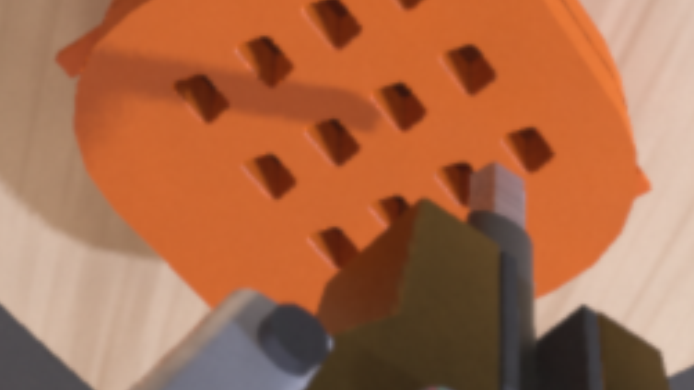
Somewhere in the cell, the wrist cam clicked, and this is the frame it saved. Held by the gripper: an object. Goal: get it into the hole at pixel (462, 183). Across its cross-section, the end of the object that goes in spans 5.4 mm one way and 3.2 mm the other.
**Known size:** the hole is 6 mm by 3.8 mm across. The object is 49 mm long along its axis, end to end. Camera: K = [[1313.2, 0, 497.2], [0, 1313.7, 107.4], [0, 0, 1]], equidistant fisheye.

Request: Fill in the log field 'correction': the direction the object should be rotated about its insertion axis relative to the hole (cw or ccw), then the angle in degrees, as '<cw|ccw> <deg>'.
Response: cw 18.6
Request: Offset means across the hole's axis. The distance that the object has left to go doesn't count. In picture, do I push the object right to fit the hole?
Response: No
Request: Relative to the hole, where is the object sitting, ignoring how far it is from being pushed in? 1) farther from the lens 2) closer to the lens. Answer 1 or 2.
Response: 2
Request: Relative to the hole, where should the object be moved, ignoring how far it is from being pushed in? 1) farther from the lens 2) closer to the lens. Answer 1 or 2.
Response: 1
